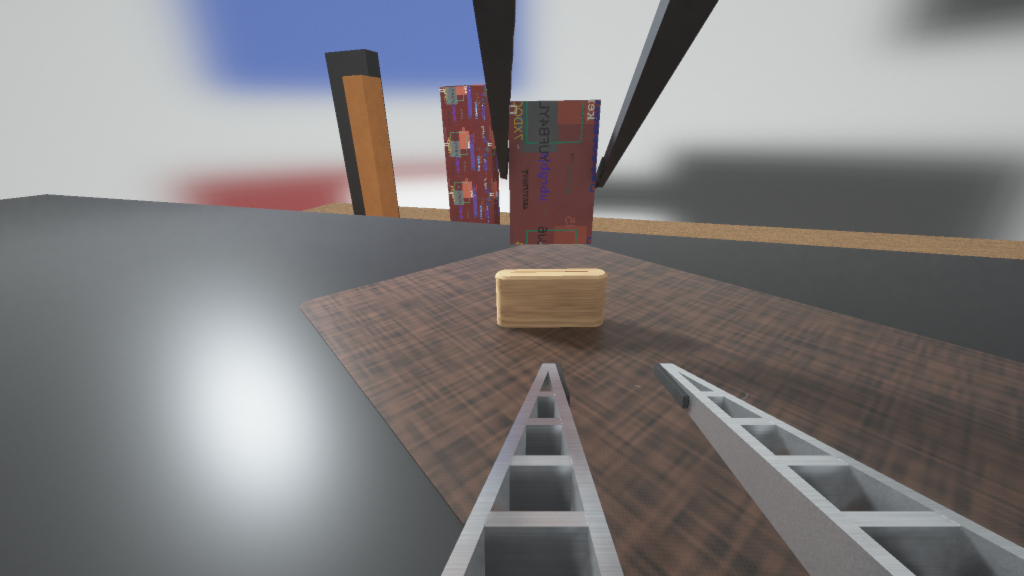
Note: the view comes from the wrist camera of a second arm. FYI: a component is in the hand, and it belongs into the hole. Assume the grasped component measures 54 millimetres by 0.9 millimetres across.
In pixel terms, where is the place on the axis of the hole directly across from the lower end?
[550, 244]
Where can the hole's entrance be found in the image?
[549, 271]
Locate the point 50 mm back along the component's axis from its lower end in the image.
[552, 165]
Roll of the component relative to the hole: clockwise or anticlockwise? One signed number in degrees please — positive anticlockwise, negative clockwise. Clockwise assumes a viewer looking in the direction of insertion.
0
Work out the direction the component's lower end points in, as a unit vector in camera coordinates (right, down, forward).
[0.02, 0.92, 0.40]
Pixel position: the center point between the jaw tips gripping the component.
[551, 178]
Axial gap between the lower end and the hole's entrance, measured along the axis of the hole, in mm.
20 mm
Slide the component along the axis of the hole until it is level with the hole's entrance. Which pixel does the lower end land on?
[549, 271]
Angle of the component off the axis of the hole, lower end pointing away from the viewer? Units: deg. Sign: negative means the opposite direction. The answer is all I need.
0
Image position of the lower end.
[550, 244]
